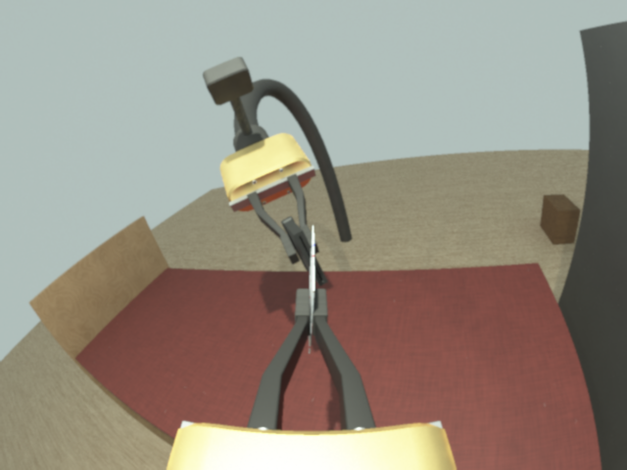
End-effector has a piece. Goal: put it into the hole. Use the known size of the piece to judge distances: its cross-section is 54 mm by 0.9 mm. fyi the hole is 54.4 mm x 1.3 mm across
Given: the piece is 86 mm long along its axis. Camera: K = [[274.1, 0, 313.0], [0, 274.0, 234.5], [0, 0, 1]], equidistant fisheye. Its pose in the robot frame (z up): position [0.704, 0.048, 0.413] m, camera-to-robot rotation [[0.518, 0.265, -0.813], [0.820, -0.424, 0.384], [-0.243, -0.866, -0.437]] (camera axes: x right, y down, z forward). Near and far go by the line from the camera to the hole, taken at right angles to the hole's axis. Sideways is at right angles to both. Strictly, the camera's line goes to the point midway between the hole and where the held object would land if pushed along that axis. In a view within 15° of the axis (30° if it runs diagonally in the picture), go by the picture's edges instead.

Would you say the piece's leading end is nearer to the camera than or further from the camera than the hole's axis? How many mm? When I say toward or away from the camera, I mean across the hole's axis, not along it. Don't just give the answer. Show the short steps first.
Leading end at (311, 254), hole at (311, 260)
Gap along the axis ≈ 12.9 mm
Pushed straight in, it lands at (306, 248)
Its miss has a component of 12.1 px nearer to the camera
Scale that way ≈ 0.94 px/mm
Offset = 12.1 / 0.94 = 12.9 mm
So: 12.9 mm nearer

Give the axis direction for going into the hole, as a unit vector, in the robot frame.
[-0.98, 0.20, -0.02]

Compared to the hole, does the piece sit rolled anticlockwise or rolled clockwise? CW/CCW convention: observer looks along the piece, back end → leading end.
Clockwise

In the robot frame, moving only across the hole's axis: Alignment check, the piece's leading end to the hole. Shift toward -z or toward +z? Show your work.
Move to the right ≈ -3.0 mm, along [0.18, 0.92, 0.34]
Move further from the camera ≈ 12.9 mm, along [0.08, 0.33, -0.94]
z: -3.0 × 0.34 + 12.9 × -0.94 = -13.1 mm
So: -z

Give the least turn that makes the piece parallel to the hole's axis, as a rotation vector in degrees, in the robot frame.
[0, 0, 20]

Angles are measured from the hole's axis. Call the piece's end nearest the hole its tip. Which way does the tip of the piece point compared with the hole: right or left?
Right

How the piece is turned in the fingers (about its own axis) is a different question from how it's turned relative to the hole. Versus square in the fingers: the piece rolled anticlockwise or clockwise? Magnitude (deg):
3° clockwise

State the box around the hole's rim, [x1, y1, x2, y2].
[299, 237, 322, 280]

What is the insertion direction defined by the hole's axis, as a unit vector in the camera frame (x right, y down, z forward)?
[-0.34, -0.33, 0.88]

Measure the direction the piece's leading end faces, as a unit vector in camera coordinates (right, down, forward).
[-0.01, -0.44, 0.90]

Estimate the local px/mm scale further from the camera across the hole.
0.9

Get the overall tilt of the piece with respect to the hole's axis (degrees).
20
